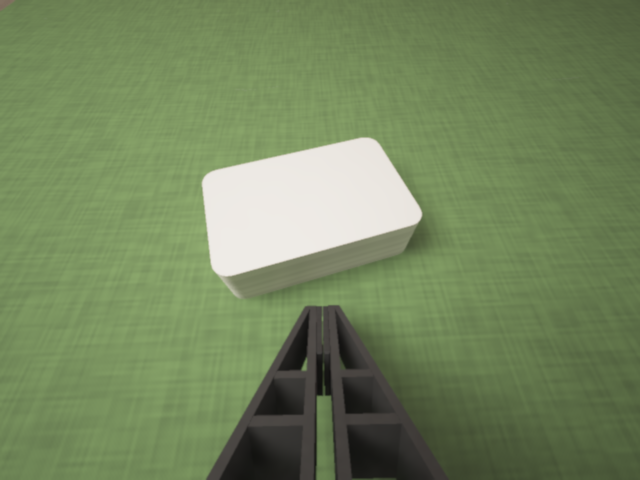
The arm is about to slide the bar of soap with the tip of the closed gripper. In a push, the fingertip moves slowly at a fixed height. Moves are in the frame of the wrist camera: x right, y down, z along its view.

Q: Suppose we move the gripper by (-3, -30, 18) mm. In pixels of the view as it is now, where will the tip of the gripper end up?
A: (316, 237)

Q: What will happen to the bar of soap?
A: It slides along with almost no turn.
